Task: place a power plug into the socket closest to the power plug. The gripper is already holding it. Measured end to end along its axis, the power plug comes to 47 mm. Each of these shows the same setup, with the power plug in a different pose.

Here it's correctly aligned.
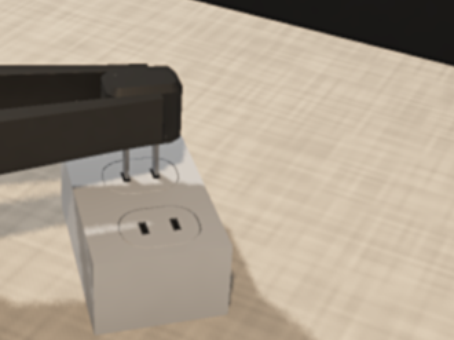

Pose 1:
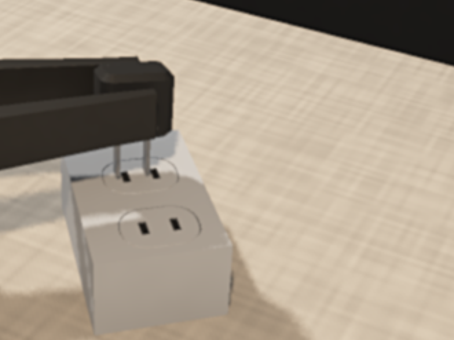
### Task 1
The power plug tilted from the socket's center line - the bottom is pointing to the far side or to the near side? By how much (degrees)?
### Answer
Near side, 10°

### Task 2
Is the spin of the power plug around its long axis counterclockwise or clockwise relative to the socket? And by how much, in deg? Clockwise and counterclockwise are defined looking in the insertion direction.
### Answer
Counterclockwise, 1°

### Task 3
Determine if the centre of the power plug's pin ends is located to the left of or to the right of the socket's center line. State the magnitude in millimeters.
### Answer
Left, 3.9 mm

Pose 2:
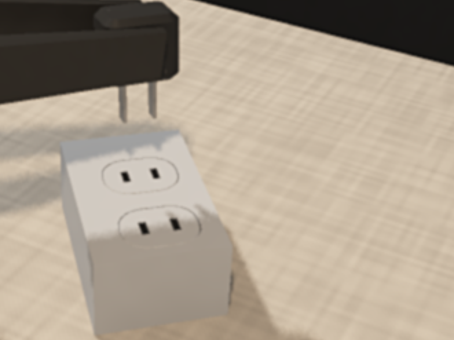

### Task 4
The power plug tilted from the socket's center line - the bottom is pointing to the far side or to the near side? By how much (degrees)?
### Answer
Near side, 6°

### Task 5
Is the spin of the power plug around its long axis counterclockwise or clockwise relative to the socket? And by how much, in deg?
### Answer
Counterclockwise, 7°

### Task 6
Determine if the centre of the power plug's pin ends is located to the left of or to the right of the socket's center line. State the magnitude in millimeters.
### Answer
Left, 1.4 mm

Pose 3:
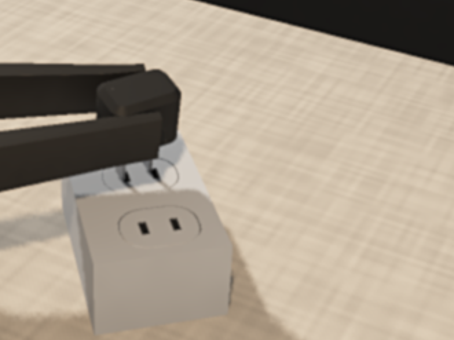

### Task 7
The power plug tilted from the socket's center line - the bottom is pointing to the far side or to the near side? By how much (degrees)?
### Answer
Far side, 11°

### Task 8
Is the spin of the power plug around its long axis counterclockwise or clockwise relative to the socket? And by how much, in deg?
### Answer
Counterclockwise, 16°

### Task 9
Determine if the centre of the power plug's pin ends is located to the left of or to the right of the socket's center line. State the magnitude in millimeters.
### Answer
Left, 2.9 mm

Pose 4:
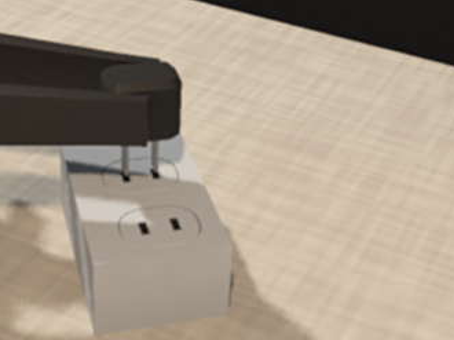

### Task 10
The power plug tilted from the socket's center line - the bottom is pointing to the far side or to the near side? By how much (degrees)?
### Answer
0°

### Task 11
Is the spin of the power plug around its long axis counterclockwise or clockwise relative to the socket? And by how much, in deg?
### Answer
0°

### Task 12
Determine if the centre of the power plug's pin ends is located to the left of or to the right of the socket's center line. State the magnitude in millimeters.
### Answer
Left, 0.3 mm

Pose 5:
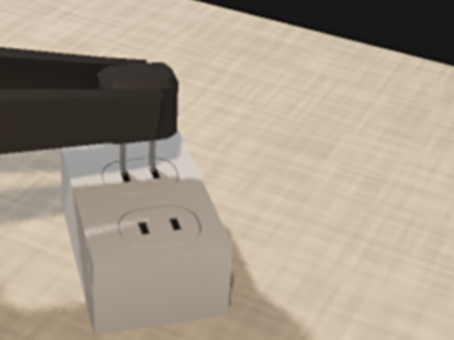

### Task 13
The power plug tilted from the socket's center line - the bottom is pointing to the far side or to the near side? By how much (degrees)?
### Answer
Near side, 1°

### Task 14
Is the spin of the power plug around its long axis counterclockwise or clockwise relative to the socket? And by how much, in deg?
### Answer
0°

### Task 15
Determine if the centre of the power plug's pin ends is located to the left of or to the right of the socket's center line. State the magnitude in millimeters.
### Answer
Left, 1.3 mm

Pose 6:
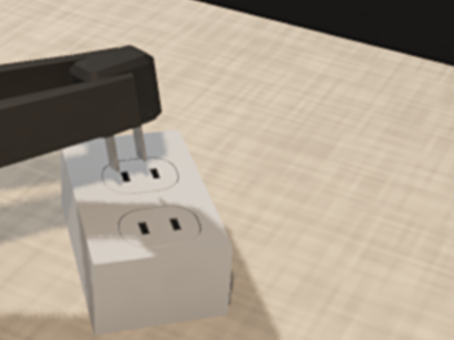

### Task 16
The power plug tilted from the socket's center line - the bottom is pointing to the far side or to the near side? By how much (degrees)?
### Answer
Near side, 6°

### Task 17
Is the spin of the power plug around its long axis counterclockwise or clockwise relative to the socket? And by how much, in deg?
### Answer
Counterclockwise, 18°

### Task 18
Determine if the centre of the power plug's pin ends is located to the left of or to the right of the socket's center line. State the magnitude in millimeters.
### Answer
Left, 4.9 mm

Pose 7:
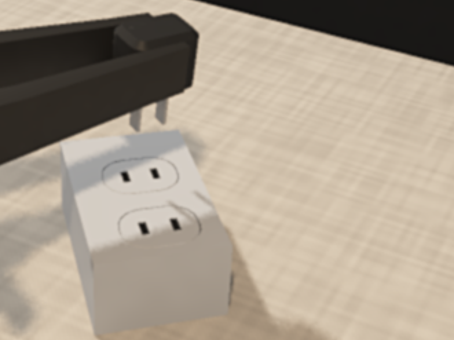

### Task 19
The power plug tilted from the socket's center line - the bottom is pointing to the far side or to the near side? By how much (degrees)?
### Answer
Far side, 3°

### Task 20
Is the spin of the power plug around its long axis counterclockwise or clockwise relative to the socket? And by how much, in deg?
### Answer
Counterclockwise, 20°

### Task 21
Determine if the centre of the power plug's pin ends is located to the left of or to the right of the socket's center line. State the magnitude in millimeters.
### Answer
Right, 2.5 mm
